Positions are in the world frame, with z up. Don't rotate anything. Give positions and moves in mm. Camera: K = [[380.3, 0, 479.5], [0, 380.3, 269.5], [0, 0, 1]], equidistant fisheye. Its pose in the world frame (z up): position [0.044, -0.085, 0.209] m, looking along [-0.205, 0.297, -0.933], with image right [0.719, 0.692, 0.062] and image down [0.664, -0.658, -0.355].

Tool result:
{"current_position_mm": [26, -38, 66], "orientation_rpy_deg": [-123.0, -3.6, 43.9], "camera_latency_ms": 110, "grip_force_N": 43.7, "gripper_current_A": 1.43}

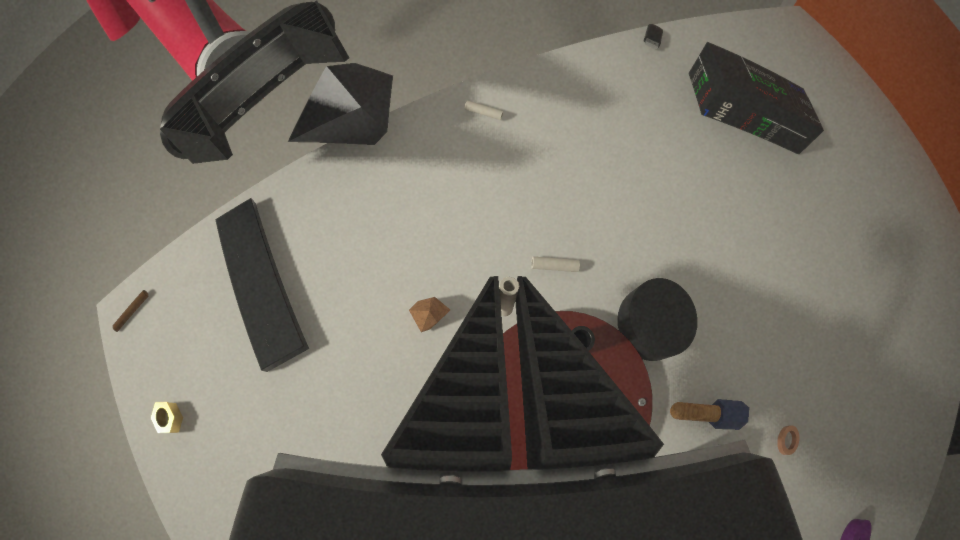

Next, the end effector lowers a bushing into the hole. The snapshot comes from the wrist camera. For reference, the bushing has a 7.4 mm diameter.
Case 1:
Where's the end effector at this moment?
[26, -38, 66]
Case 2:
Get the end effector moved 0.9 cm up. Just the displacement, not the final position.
[0, 0, 9]
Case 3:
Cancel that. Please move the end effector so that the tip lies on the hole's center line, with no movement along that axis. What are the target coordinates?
[62, -20, 66]
